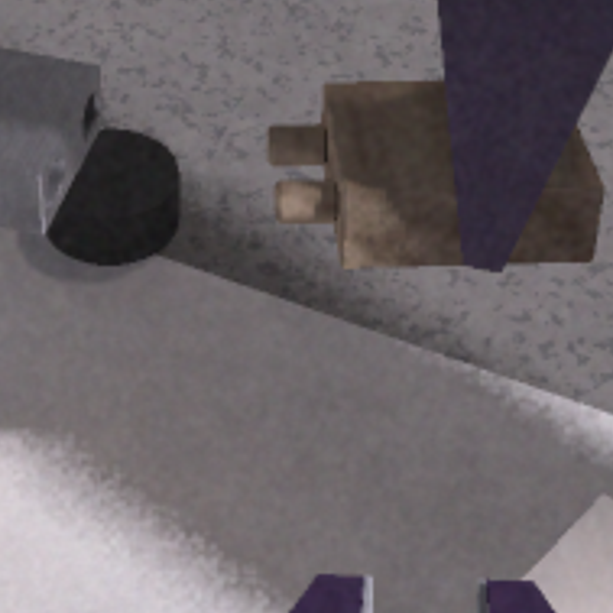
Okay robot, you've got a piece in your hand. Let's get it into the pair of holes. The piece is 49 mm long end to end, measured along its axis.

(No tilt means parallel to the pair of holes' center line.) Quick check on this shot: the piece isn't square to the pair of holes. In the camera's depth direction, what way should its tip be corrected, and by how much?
Away from the camera, 13°
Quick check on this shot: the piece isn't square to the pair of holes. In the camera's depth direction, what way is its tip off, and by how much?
Toward the camera, 13°
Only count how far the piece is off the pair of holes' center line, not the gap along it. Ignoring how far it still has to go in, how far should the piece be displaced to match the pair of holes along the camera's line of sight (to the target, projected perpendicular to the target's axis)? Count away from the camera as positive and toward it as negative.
-5 mm
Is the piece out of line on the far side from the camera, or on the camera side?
On the far side from the camera, 5 mm.
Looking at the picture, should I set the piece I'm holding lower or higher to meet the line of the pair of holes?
lower
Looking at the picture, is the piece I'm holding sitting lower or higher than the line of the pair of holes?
higher
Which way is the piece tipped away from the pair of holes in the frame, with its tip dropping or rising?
dropping
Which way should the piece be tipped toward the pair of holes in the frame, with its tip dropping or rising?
rising
